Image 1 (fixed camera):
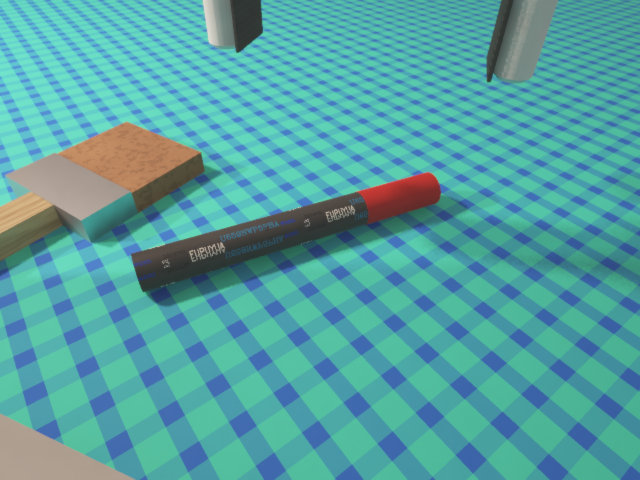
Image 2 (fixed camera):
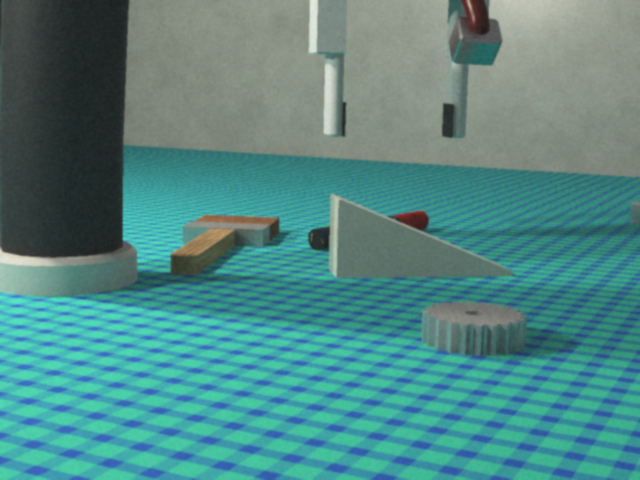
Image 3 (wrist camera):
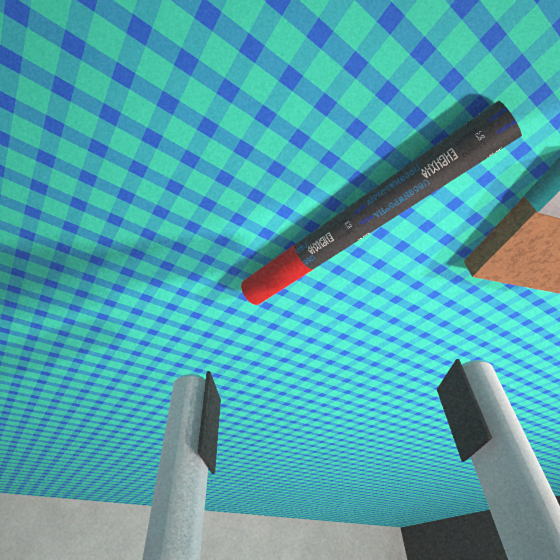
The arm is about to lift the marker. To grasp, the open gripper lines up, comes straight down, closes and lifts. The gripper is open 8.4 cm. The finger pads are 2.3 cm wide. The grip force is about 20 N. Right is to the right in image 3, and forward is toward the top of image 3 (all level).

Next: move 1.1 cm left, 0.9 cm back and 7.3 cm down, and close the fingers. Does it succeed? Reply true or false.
true

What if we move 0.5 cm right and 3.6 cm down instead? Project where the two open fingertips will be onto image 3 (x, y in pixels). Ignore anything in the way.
(235, 307) and (427, 298)

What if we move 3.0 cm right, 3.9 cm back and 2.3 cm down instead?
(290, 375) and (461, 367)

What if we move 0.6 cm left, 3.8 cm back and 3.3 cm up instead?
(205, 510) and (424, 500)
